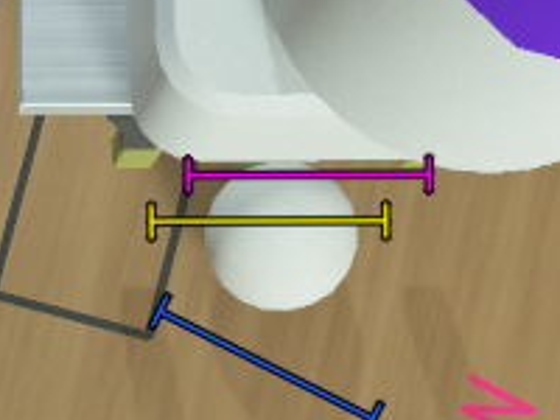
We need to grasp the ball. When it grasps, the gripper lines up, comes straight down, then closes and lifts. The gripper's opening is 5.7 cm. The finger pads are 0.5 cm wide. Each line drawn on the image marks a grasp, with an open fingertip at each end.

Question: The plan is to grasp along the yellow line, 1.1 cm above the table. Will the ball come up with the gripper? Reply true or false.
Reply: true
